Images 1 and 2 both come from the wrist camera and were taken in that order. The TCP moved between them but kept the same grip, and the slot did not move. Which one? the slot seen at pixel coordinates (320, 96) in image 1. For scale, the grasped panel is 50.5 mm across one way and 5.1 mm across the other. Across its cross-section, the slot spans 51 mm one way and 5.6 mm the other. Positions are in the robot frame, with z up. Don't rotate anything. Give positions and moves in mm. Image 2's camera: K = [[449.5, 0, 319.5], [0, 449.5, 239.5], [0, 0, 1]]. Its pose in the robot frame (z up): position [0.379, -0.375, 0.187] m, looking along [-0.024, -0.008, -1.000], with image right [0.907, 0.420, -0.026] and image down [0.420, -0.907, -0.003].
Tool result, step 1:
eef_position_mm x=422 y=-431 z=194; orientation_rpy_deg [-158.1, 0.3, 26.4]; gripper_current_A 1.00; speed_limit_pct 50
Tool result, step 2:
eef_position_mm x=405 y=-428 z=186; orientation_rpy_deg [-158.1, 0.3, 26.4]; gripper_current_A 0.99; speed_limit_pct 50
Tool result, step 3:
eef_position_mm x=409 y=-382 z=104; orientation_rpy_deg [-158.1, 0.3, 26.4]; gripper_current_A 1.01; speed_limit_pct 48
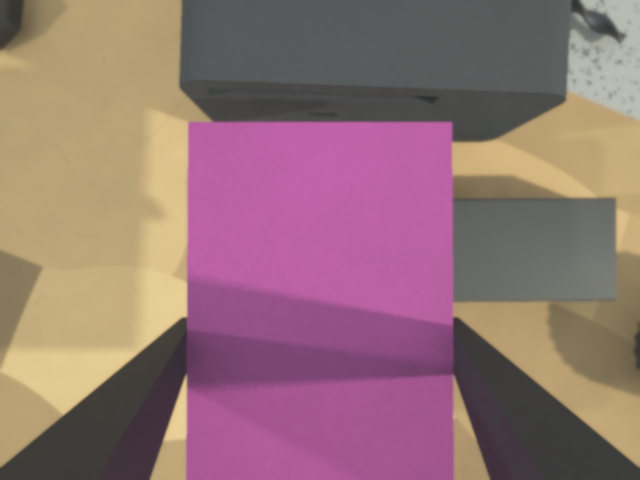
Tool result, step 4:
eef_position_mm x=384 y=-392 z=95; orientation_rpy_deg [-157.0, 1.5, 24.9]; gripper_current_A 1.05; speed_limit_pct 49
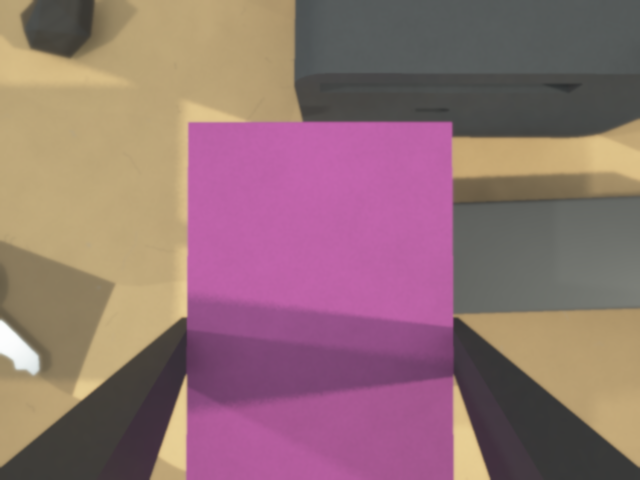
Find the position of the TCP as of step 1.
x=422 y=-431 z=194

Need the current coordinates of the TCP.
x=384 y=-392 z=95
